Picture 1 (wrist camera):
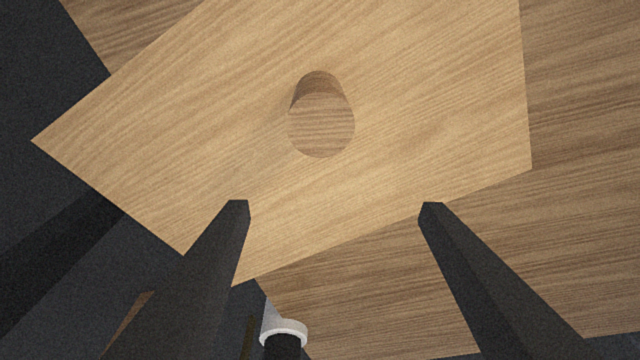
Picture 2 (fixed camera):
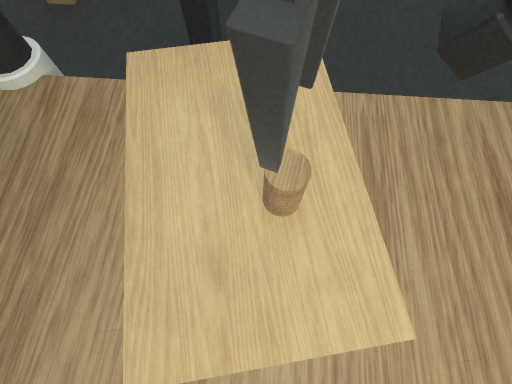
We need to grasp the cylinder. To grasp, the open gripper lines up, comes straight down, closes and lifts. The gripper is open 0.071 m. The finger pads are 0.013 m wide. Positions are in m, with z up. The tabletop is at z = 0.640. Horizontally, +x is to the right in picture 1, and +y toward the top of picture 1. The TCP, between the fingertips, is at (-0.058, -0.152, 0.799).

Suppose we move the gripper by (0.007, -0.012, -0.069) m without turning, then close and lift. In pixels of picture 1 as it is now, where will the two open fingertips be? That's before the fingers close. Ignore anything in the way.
(285, 156) and (389, 158)

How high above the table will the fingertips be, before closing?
0.089 m

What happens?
The fingers miss it, and close on air.

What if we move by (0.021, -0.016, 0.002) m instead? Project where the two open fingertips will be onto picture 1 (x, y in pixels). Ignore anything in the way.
(302, 238) and (459, 239)

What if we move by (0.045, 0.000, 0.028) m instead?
(373, 265) and (590, 265)
